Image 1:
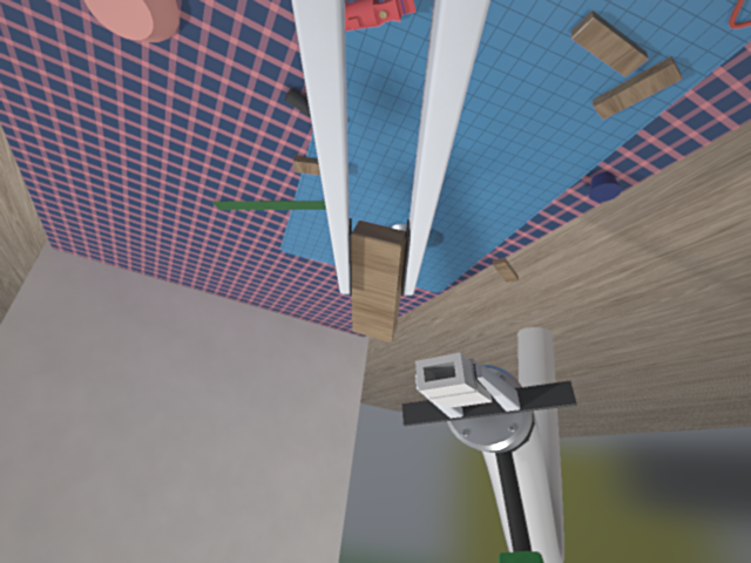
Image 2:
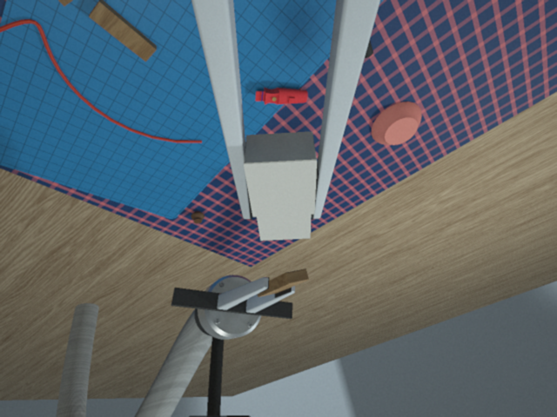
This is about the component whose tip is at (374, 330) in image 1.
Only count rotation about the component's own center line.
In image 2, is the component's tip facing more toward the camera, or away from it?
toward
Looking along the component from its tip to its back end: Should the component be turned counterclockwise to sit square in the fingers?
no
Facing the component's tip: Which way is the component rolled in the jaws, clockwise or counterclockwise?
counterclockwise
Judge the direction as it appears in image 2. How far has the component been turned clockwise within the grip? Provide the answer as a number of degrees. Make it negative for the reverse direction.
-18
